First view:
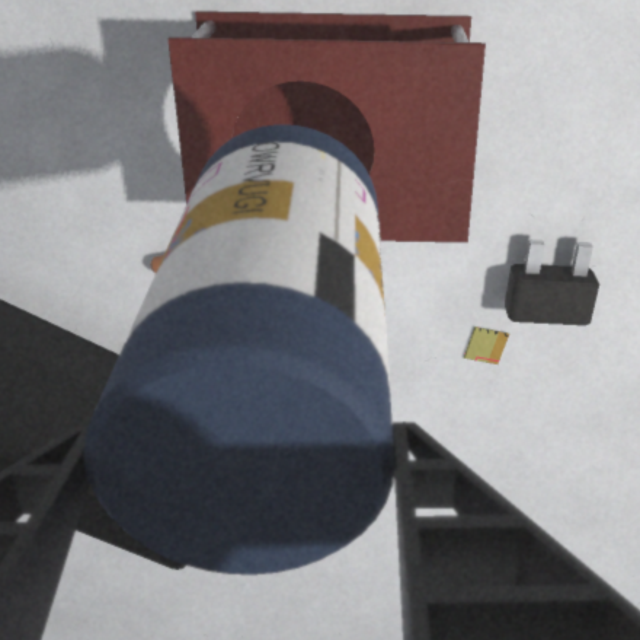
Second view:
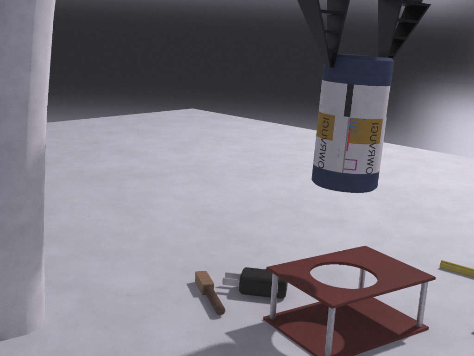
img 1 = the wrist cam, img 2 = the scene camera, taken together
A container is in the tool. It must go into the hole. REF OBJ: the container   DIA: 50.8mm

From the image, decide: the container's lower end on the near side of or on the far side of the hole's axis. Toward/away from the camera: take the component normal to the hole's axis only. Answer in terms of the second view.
far side
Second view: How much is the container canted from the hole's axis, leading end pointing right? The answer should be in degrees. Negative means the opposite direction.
-1.3
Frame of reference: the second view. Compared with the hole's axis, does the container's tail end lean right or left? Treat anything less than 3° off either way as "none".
none
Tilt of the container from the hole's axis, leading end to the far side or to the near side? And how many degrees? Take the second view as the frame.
near side, 1.1°
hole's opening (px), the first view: [302, 151]
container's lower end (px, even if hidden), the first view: [287, 208]
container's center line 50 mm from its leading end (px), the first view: [269, 308]
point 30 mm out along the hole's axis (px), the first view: [294, 184]
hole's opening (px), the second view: [343, 274]
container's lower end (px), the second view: [343, 184]
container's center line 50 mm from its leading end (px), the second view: [351, 121]
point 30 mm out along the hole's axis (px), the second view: [347, 238]
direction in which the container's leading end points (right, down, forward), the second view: [-0.07, 0.97, 0.23]
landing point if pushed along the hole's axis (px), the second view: [336, 269]
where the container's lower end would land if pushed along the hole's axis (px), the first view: [308, 122]
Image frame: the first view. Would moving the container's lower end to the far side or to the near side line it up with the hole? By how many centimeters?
far side, 1.13 cm
